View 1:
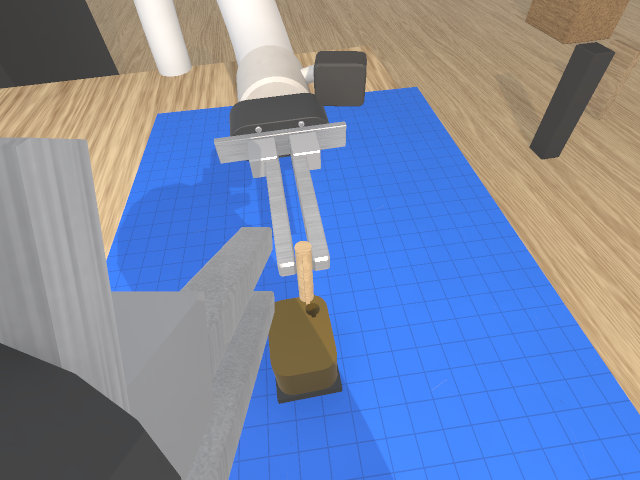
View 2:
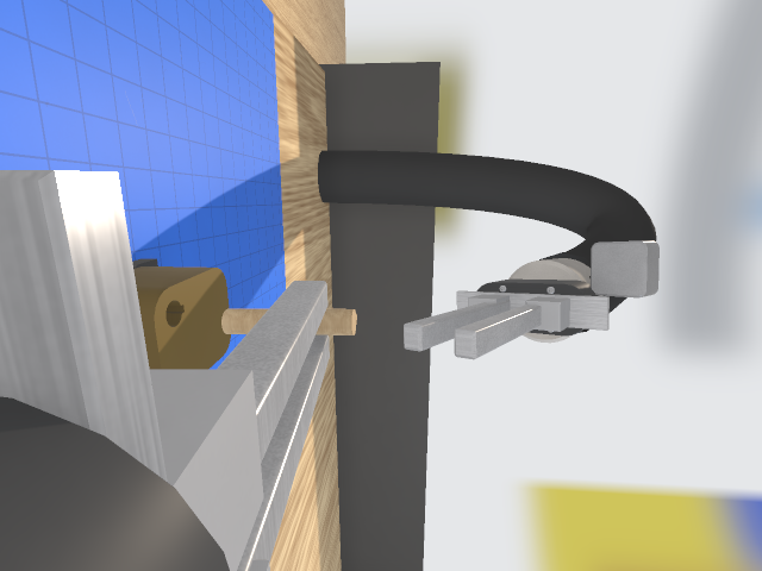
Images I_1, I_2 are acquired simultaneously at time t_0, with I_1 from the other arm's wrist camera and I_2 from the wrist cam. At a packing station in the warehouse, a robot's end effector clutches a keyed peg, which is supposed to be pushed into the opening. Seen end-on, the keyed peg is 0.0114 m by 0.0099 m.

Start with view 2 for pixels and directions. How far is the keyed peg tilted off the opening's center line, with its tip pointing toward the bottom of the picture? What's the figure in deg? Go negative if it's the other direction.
1.3
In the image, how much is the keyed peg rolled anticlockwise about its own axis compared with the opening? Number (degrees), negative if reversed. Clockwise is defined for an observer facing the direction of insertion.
0.0
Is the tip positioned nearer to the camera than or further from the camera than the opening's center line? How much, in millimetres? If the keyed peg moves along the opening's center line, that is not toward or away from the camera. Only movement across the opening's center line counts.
Further, 2 mm
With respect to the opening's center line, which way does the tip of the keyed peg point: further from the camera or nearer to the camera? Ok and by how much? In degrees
Further, 2.0°
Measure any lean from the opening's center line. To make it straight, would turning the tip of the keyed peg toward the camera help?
Yes
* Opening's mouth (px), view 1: (312, 309)
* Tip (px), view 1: (306, 296)
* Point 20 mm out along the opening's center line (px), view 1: (310, 294)
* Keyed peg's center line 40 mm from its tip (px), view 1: (303, 257)
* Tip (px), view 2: (227, 321)
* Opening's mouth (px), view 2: (174, 313)
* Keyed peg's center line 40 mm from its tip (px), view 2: (328, 322)
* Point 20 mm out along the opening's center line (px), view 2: (224, 314)
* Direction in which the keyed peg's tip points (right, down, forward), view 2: [-0.99, 0.00, 0.11]
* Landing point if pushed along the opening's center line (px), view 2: (177, 320)
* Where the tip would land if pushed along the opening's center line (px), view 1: (308, 311)
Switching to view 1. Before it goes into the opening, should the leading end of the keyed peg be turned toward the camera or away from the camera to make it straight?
away
